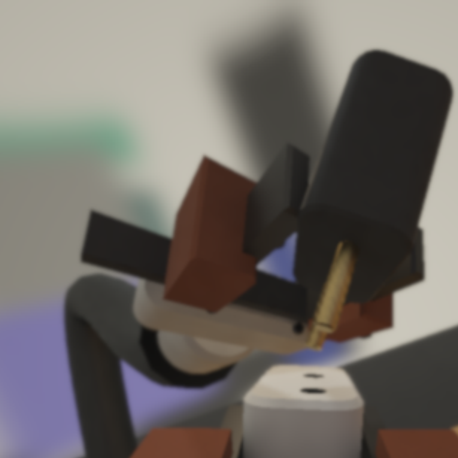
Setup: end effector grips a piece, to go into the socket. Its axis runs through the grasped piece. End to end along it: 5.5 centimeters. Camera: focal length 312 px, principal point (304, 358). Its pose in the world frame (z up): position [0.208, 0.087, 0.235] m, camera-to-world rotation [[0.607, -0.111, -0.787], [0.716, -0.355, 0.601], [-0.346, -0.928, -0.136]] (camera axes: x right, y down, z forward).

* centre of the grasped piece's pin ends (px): (317, 340)
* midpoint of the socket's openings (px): (313, 382)
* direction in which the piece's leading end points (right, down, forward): [-0.30, 0.94, -0.18]
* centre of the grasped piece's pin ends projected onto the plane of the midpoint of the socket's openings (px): (315, 393)
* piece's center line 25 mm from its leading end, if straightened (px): (322, 220)
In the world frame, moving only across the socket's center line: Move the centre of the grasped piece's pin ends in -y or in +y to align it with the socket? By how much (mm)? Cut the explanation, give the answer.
7.6 mm +y
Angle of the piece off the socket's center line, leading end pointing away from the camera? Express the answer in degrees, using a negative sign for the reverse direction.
-19
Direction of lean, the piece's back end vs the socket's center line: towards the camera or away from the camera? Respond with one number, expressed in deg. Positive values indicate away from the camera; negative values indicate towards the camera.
19
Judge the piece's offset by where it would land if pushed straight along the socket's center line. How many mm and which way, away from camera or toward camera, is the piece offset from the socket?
12.0 mm toward the camera.
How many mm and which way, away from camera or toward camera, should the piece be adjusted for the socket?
12.0 mm away from the camera.
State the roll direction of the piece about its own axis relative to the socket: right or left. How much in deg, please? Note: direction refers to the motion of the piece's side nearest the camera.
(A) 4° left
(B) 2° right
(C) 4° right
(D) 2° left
C
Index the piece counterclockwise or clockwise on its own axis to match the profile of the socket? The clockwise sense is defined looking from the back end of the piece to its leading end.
clockwise
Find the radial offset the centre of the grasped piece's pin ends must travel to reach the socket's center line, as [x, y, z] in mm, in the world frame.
[-9.3, 7.6, -0.1]
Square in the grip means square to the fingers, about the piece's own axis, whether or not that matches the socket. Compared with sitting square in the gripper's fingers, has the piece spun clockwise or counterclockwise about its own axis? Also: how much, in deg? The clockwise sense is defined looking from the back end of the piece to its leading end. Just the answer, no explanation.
31° clockwise
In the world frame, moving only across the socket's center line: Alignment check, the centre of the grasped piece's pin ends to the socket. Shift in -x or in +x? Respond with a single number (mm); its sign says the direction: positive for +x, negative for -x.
-9.3
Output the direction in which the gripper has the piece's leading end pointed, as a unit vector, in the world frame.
[-0.14, -0.66, -0.74]
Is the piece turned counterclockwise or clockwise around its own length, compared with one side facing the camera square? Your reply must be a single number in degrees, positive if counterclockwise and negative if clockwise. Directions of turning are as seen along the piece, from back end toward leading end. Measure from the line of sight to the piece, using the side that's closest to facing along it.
3
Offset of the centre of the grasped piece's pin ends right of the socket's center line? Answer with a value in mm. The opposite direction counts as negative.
0.6
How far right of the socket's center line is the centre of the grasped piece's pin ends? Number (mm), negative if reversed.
0.6
